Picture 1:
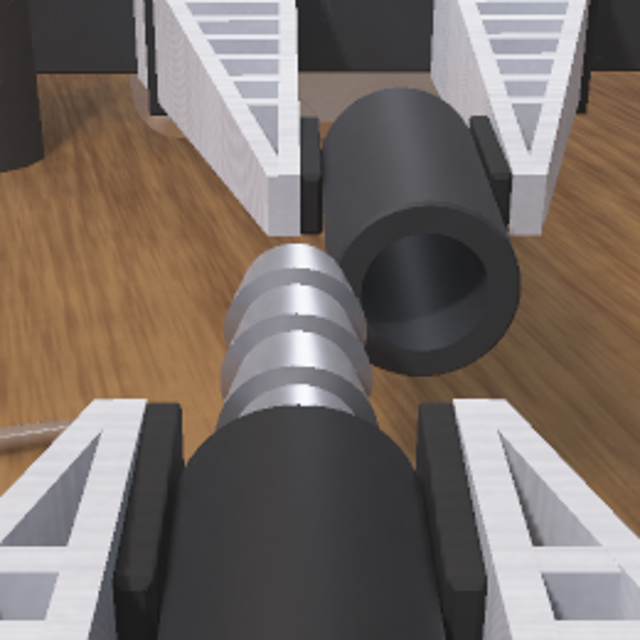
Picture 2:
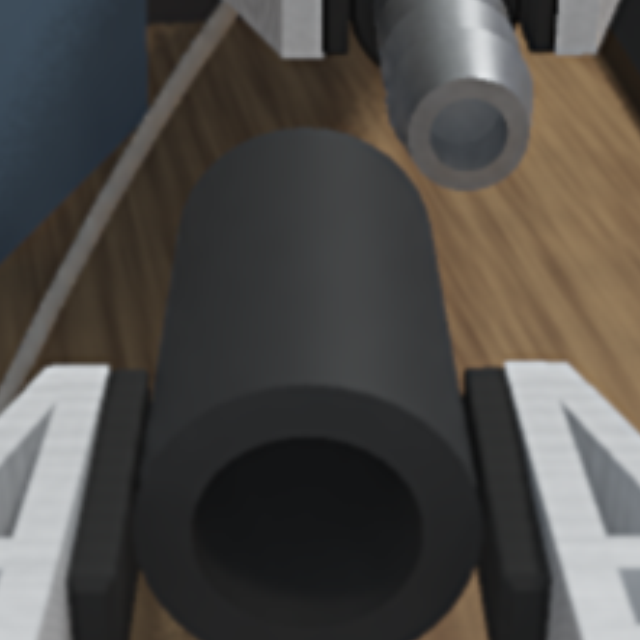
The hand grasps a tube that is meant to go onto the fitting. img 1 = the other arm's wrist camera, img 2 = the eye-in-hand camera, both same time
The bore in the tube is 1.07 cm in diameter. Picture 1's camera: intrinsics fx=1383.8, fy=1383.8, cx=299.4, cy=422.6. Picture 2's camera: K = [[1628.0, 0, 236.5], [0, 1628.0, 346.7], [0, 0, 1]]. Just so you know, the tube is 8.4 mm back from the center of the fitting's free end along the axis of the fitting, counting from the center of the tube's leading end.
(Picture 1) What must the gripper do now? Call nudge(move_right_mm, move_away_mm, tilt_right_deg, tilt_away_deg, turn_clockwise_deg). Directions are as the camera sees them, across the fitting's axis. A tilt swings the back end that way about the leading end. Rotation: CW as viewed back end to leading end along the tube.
nudge(-10.2, -5.4, 0, 0, 0)
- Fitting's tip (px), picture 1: (294,292)
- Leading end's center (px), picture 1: (425,293)
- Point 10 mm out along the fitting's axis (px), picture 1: (293,241)
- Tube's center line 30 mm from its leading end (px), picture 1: (398,169)
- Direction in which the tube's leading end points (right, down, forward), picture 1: [0.01, 0.50, -0.87]
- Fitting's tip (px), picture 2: (468,135)
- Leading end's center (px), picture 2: (304,245)
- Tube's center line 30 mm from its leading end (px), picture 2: (306,517)
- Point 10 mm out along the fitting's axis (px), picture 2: (483,195)
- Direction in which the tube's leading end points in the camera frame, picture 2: [0.03, -0.48, 0.88]
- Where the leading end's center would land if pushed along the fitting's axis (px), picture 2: (304,193)
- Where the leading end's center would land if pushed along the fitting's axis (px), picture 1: (434,338)
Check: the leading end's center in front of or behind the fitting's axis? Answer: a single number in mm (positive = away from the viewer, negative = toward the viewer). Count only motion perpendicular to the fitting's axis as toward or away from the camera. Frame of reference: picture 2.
2.5
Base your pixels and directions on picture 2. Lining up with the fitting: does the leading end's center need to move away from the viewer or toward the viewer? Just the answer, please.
Toward
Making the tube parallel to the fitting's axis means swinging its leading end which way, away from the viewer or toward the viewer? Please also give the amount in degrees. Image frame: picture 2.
0 deg
